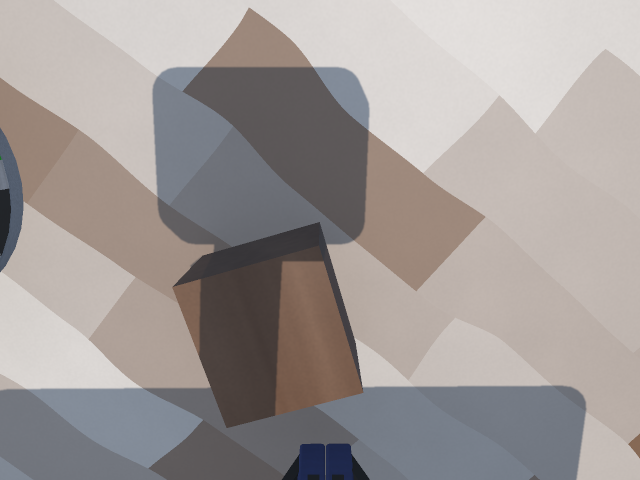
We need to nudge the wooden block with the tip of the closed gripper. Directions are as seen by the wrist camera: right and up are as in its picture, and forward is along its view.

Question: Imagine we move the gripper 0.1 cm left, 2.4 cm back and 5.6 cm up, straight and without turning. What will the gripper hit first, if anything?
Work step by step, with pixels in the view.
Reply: Path of the gripper's tip: [325, 465] to [323, 248]
Height above the table: 1.2 cm to 2.2 cm
After 1.8 cm, a finger hits the wooden block at [286, 410].
Answer: The wooden block

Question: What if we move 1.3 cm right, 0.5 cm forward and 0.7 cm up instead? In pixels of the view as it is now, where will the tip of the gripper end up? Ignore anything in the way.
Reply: [374, 430]
